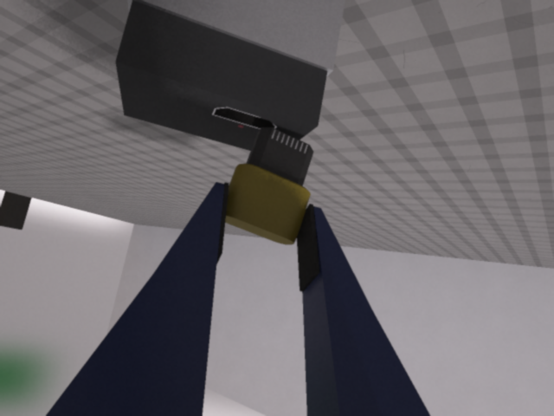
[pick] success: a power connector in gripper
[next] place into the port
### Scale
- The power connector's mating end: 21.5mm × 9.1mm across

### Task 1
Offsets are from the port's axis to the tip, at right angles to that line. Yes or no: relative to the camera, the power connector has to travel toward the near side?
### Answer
Yes
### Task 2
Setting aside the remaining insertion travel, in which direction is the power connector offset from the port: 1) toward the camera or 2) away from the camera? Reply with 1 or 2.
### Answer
2
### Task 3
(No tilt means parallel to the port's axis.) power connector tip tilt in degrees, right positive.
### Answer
8
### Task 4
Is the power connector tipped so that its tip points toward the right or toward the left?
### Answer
Its tip points toward the right.
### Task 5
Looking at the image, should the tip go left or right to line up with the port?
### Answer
left
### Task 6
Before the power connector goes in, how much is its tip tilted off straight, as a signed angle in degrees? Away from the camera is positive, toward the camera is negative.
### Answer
+4°
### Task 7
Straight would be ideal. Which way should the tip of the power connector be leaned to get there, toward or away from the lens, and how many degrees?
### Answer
Toward the lens, 4°
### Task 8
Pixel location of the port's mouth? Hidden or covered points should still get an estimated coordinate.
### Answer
(245, 118)
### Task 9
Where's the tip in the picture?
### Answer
(287, 140)
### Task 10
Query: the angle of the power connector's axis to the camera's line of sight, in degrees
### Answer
65°
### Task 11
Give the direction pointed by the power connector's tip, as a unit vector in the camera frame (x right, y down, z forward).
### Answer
[0.31, -0.92, 0.24]
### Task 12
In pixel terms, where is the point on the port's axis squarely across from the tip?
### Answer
(244, 127)
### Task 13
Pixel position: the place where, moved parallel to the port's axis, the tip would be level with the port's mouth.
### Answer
(289, 131)
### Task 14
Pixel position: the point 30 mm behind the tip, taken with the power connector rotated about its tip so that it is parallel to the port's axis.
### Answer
(272, 219)
